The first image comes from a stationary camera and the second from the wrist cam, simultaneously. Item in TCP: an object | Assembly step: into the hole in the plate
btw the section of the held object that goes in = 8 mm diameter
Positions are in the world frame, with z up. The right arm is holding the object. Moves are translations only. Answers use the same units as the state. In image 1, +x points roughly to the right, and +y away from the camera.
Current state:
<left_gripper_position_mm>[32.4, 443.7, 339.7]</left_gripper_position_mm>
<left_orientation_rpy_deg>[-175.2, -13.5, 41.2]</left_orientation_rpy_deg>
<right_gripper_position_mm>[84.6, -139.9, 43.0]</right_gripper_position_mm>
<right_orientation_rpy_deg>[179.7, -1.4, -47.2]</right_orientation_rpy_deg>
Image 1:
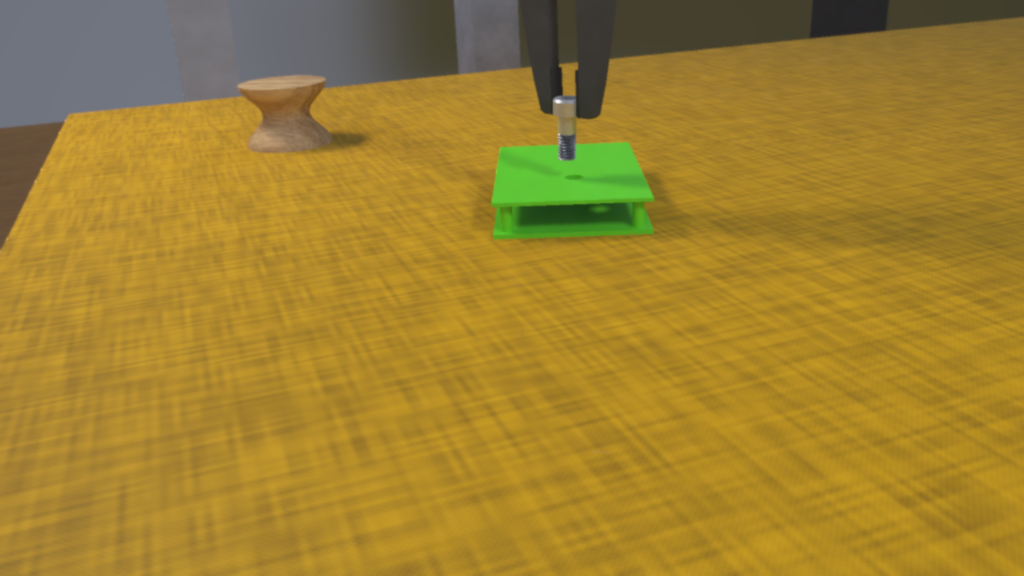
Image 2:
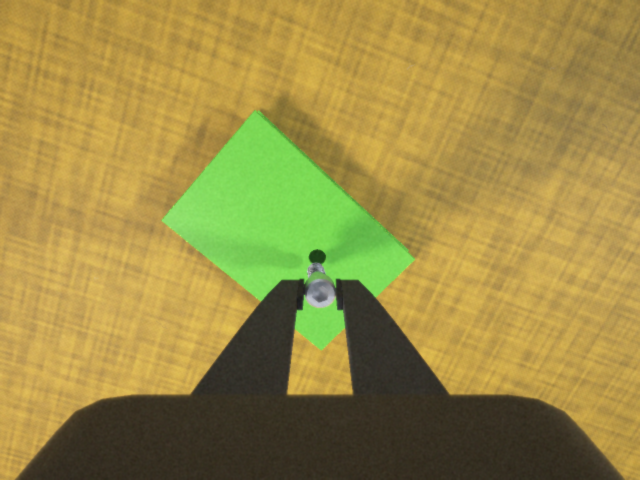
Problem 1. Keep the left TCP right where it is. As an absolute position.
[32.4, 443.7, 339.7]
